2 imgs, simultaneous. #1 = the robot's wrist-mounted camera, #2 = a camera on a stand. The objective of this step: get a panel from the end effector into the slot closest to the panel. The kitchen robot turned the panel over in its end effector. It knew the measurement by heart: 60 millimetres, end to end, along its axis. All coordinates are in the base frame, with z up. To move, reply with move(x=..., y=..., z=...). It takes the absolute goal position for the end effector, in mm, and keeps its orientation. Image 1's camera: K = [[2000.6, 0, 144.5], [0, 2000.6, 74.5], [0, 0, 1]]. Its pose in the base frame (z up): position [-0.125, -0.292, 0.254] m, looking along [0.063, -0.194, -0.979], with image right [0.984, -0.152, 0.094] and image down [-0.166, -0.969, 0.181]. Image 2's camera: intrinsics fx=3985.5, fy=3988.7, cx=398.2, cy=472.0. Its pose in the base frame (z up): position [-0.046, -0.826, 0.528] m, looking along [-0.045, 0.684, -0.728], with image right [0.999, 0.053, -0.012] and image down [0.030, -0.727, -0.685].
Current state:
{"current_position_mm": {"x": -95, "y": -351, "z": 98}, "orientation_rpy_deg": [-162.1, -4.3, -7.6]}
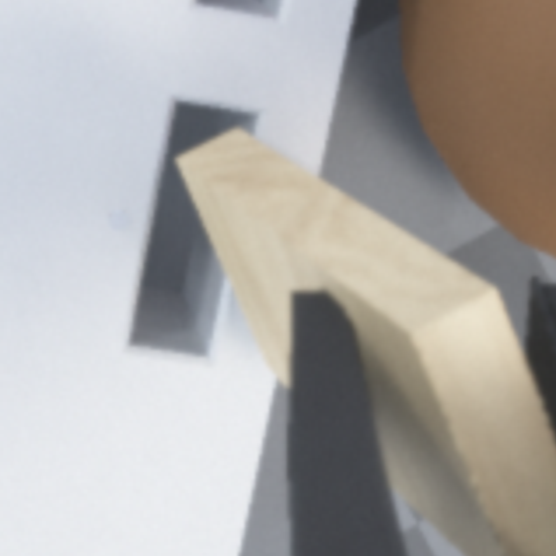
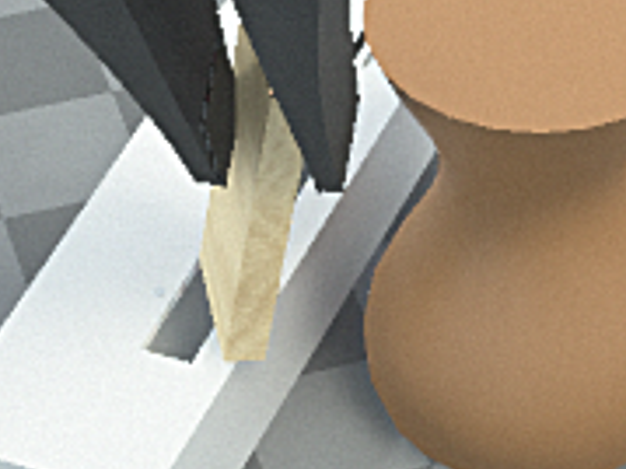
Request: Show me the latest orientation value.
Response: [-162.1, -4.3, -7.6]
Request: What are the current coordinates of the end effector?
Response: {"x": -95, "y": -351, "z": 98}
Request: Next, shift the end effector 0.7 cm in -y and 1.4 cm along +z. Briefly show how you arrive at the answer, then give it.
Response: Now at {"x": -95, "y": -351, "z": 98}
Move by {"x": 0, "y": -7, "z": 14}
x: -95 + 0 = -95
y: -351 - 7 = -358
z: 98 + 14 = 112
=> move(x=-95, y=-358, z=112)
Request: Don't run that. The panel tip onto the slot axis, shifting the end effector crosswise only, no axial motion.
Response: move(x=-100, y=-349, z=98)
